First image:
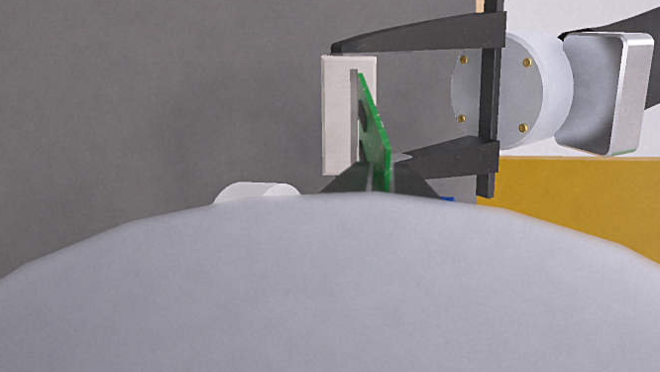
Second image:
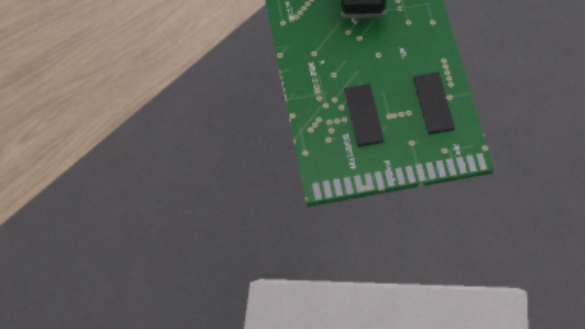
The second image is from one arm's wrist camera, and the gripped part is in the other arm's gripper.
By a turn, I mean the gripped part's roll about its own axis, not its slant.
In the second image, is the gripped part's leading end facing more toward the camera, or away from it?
Toward
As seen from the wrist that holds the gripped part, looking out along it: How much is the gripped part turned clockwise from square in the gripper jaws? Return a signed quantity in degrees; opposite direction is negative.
-1
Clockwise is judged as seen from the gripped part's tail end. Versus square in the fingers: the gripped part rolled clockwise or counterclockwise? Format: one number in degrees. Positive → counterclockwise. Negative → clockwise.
1
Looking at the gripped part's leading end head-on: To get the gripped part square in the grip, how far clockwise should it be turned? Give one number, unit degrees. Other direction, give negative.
-1
